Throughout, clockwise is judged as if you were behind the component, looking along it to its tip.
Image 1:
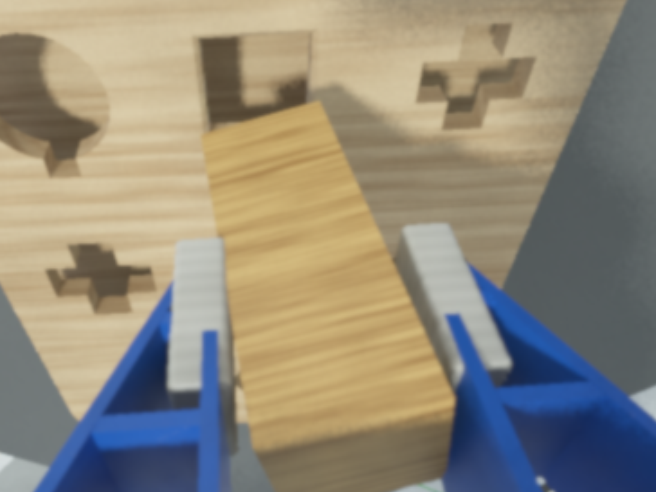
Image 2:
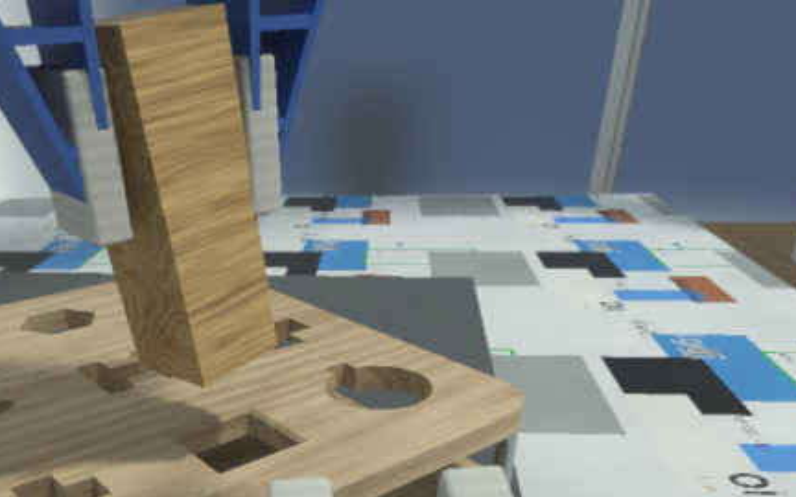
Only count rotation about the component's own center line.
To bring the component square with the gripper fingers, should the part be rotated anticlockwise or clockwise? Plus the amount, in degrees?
10 deg clockwise

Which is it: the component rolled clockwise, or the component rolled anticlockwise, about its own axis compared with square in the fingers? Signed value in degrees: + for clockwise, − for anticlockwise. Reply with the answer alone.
-10
